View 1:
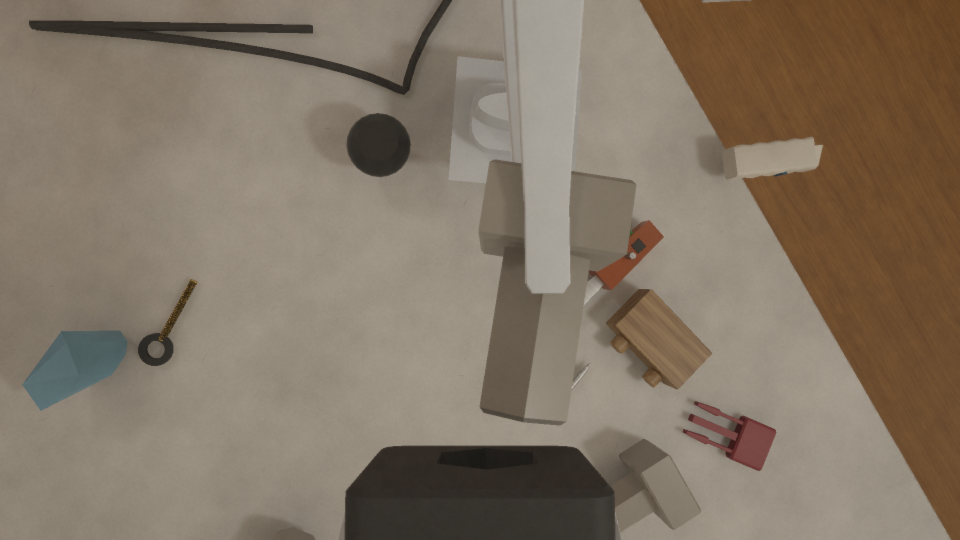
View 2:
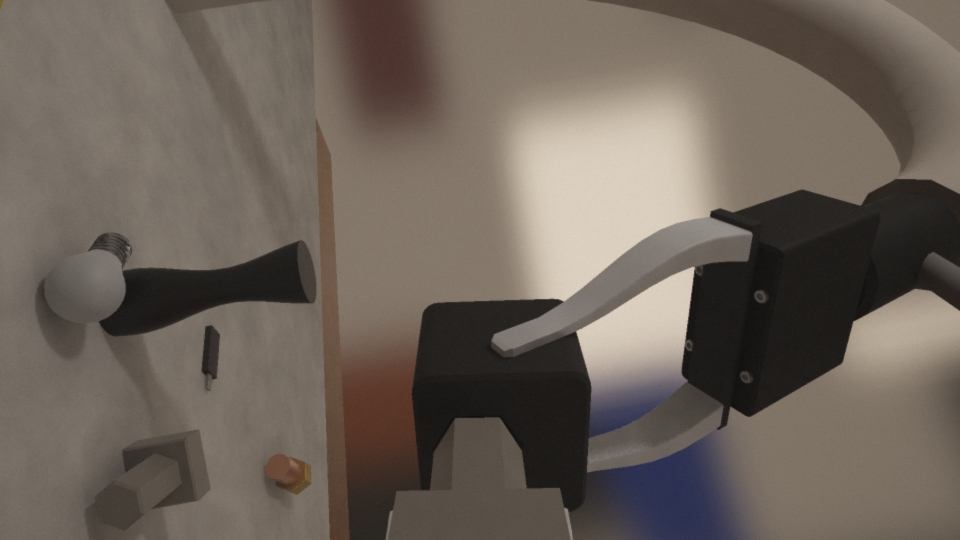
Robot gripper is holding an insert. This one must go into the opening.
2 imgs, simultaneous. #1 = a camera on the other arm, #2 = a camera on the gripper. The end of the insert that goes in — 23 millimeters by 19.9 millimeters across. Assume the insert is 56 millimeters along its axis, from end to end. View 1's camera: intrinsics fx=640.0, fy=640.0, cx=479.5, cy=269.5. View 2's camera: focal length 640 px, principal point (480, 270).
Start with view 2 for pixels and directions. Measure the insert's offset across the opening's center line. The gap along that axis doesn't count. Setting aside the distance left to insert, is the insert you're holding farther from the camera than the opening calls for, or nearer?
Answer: Nearer
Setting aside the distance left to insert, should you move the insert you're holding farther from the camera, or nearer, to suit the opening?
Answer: Farther
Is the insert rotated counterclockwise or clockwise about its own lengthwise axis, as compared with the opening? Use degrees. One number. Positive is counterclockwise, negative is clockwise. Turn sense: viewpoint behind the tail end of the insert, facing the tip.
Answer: -1.1
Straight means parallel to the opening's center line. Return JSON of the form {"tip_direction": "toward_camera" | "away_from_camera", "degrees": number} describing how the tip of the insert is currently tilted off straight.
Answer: {"tip_direction": "away_from_camera", "degrees": 9.1}
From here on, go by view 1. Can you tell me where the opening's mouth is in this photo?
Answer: (486, 457)
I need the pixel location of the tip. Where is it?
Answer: (521, 416)
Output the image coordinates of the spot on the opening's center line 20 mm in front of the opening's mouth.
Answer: (486, 371)
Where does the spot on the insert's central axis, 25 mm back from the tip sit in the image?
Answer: (537, 310)
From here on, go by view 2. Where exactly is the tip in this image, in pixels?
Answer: (477, 449)
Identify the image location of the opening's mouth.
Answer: (478, 447)
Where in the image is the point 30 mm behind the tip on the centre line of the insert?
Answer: (478, 526)
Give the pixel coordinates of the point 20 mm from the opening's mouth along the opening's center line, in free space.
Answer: (478, 501)
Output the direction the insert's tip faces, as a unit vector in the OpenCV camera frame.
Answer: [-0.01, -0.29, 0.96]
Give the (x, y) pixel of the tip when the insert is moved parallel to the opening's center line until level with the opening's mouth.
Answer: (477, 425)
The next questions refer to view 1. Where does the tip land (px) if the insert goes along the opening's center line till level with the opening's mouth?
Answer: (521, 457)
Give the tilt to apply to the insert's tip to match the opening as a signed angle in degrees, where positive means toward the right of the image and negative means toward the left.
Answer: +9.1°
